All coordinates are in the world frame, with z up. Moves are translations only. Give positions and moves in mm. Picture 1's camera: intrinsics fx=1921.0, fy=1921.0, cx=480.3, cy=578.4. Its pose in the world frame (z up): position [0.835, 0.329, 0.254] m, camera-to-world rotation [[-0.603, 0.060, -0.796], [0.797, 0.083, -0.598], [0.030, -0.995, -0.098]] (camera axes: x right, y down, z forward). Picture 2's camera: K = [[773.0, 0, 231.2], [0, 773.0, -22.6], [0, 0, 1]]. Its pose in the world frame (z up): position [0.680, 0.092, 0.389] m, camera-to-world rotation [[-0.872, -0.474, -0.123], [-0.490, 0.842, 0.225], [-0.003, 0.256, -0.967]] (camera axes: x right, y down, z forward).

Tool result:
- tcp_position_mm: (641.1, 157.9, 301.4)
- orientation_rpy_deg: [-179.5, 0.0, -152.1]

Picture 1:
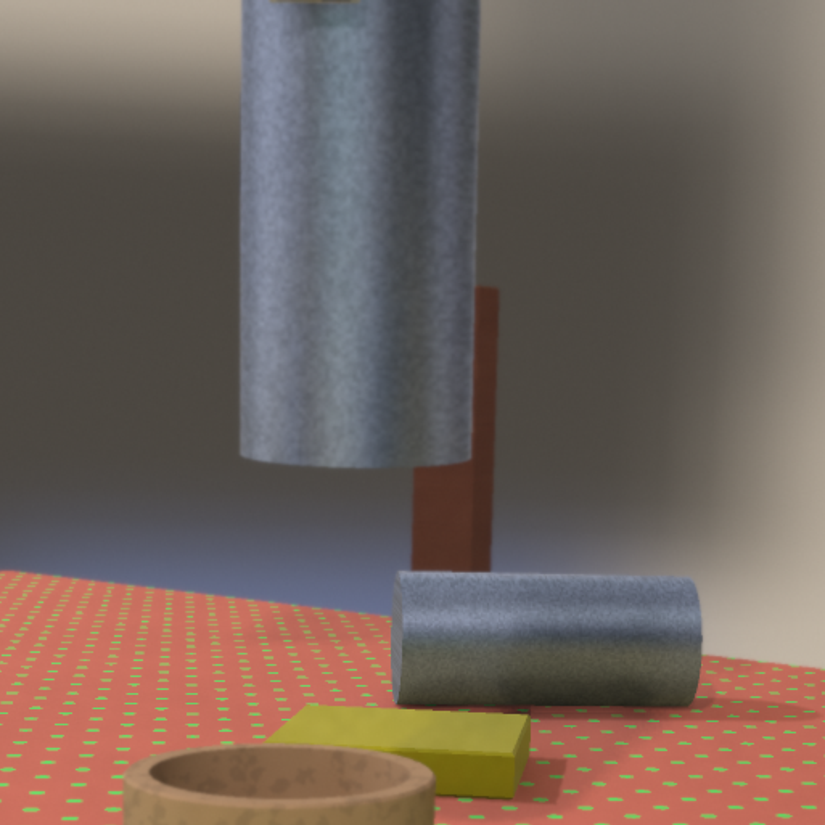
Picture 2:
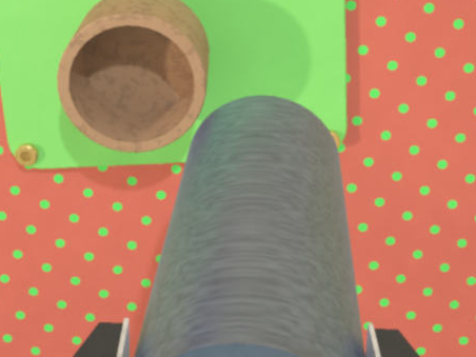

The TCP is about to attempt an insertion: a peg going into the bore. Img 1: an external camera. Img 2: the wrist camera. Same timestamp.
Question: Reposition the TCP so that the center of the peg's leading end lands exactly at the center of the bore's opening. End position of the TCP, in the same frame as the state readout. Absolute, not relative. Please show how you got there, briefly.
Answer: Now at (641.1, 157.9, 301.4)
Move by (28.8, 13.9, -37.7)
x: 641.1 + 28.8 = 669.9
y: 157.9 + 13.9 = 171.8
z: 301.4 - 37.7 = 263.7
So: (669.9, 171.8, 263.7)
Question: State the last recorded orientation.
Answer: [-179.5, 0.0, -152.1]
